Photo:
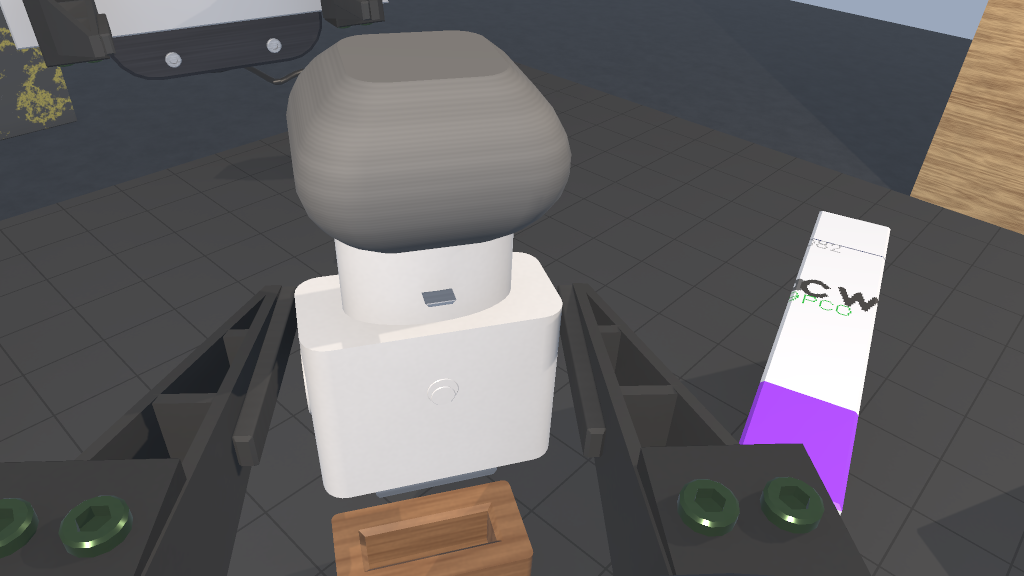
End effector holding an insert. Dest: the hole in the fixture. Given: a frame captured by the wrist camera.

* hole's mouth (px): (430, 535)
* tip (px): (434, 474)
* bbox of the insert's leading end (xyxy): [375, 452, 493, 497]
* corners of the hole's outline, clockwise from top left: (364, 533), (487, 507), (497, 537), (369, 565)
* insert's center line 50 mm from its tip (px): (426, 240)
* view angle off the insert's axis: 40.2°
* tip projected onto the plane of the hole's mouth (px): (435, 505)
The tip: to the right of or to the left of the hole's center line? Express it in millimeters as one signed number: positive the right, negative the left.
1.1
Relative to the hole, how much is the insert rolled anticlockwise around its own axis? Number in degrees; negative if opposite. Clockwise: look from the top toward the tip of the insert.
0.7
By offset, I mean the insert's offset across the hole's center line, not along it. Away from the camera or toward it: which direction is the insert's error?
Away from the camera.
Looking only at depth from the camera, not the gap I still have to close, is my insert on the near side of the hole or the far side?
It's on the far side.
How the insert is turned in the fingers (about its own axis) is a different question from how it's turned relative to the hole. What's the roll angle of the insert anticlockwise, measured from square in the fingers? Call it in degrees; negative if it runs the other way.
13.0
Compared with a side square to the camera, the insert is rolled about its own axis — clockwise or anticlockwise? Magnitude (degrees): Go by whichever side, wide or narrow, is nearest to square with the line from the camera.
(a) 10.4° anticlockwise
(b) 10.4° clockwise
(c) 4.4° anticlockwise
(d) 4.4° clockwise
a
